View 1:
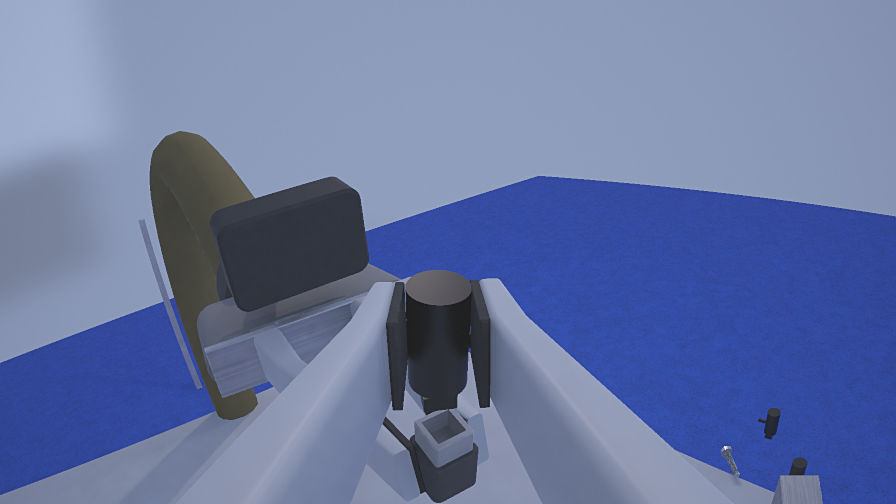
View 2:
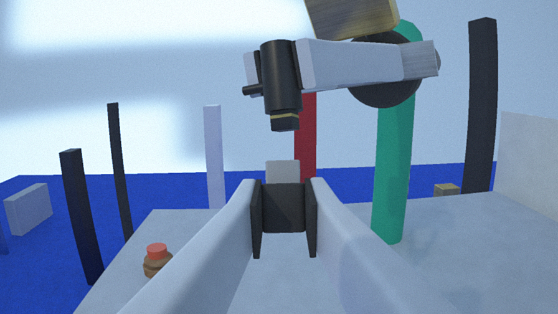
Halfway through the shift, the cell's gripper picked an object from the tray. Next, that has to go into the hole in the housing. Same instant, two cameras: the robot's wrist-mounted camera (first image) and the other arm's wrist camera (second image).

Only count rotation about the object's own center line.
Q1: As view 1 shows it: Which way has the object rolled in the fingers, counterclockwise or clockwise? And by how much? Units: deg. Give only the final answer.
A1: 9° counterclockwise

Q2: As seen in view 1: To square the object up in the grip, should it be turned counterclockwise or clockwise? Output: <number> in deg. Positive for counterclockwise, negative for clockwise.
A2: -9
